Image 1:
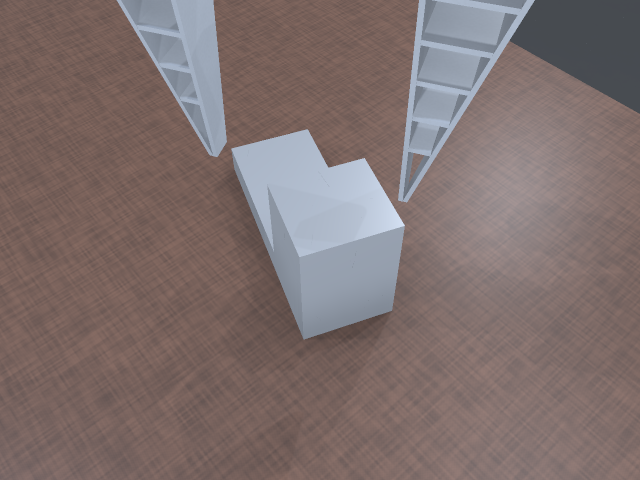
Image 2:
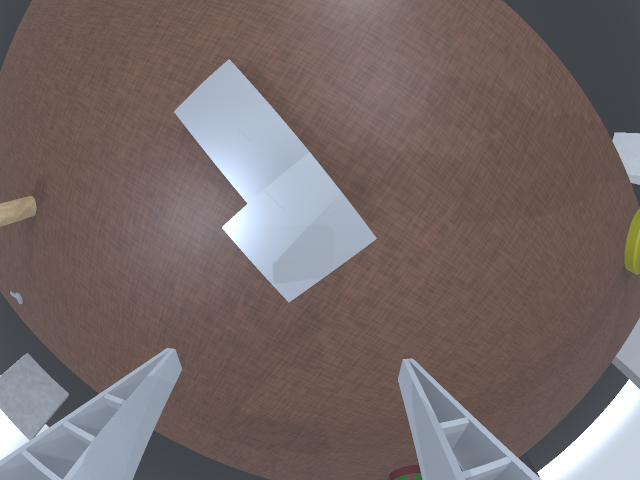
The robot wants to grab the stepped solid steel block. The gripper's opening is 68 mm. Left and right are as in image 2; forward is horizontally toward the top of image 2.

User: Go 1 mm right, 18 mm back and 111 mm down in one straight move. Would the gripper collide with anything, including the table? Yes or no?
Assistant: Yes
